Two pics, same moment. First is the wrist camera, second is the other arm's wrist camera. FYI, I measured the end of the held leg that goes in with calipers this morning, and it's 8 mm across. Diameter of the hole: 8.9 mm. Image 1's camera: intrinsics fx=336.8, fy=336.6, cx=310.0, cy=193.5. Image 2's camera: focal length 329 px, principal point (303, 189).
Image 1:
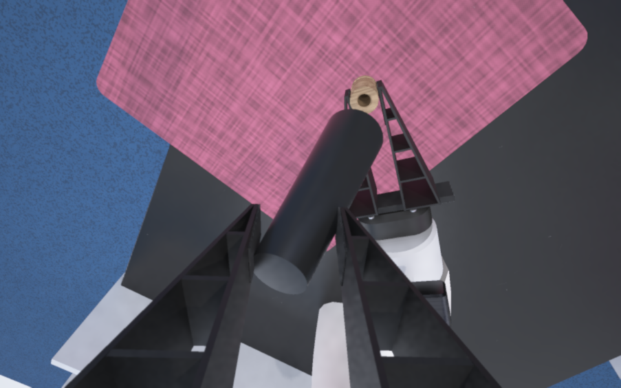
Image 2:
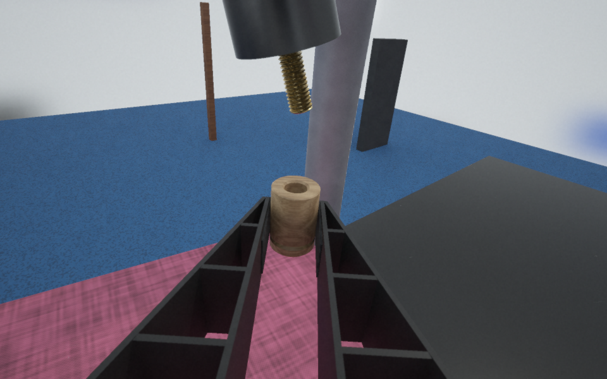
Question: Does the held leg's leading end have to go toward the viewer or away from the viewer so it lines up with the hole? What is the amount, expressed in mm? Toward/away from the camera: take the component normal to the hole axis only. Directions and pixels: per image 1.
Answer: Toward, 0.3 mm
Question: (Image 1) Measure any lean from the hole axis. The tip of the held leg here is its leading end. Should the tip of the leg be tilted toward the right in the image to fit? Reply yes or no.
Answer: no
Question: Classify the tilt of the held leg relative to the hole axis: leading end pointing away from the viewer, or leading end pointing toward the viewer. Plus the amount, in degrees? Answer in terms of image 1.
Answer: Toward, 7.0 deg
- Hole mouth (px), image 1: (364, 100)
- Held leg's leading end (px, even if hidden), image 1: (363, 118)
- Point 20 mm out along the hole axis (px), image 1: (363, 111)
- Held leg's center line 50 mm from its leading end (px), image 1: (337, 166)
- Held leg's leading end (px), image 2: (301, 109)
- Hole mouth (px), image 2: (296, 186)
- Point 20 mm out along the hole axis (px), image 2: (299, 137)
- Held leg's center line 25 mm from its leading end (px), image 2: (284, 30)
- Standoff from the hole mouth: 29.9 mm
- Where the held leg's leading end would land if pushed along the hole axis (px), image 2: (295, 186)
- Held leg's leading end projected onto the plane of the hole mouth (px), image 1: (364, 101)
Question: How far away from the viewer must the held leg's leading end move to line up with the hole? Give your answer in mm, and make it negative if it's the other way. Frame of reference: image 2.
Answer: 0.3
